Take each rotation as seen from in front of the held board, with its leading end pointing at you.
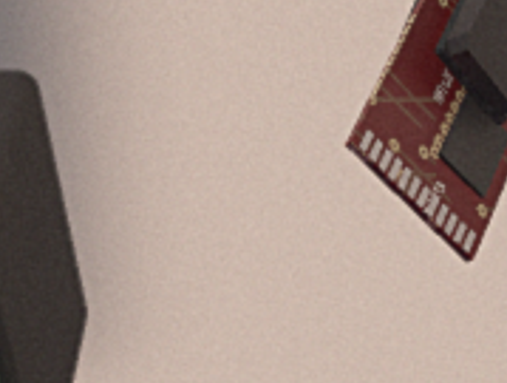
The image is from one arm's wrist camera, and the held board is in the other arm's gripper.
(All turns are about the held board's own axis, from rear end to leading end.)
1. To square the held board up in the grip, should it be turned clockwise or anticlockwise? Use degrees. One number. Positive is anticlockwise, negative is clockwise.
-6
